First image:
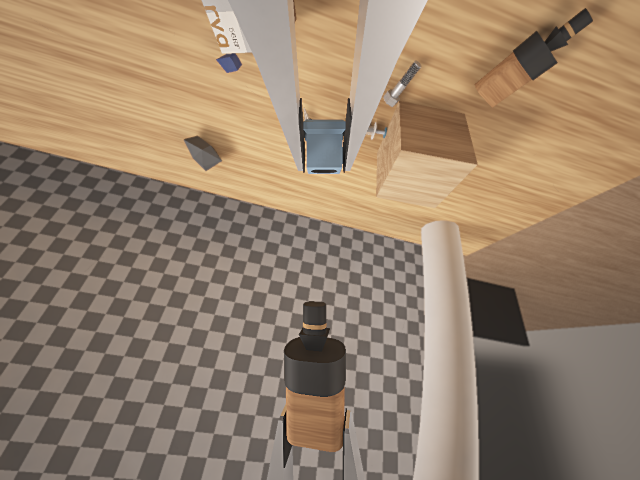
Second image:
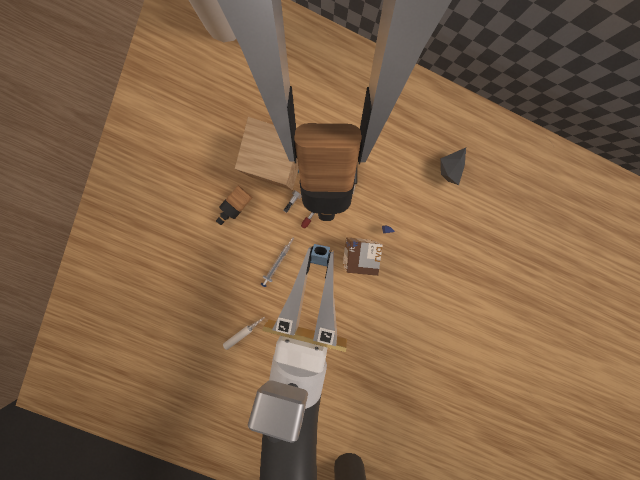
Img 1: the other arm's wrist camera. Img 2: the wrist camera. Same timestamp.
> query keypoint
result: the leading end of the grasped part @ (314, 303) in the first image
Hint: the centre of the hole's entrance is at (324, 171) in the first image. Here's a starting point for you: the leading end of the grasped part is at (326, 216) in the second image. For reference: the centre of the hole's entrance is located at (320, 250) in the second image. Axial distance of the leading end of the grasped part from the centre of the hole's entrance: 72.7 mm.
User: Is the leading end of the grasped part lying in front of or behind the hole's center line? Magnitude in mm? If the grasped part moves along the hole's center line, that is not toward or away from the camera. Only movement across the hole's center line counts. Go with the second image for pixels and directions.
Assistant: in front, 1 mm

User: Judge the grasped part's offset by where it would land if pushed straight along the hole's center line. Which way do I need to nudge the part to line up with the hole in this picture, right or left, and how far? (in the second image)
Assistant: Left, 5 mm

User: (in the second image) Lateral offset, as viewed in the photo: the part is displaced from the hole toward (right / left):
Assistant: Right

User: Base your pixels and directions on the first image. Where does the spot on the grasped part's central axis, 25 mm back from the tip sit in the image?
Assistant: (314, 347)

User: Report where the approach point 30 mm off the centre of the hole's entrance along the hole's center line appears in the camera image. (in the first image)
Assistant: (324, 227)

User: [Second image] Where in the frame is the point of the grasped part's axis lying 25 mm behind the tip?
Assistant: (326, 197)

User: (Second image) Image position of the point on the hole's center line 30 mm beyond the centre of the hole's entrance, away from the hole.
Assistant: (320, 238)

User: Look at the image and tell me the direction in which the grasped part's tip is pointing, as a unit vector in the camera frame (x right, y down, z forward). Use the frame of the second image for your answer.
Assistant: [0.02, 0.43, 0.90]

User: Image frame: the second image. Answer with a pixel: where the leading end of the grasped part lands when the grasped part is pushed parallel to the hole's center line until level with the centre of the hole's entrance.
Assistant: (325, 252)

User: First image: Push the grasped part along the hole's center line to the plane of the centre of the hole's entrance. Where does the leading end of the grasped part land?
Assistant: (314, 171)

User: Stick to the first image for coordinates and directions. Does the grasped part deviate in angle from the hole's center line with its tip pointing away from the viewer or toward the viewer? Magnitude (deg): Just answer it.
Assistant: away, 1 degree
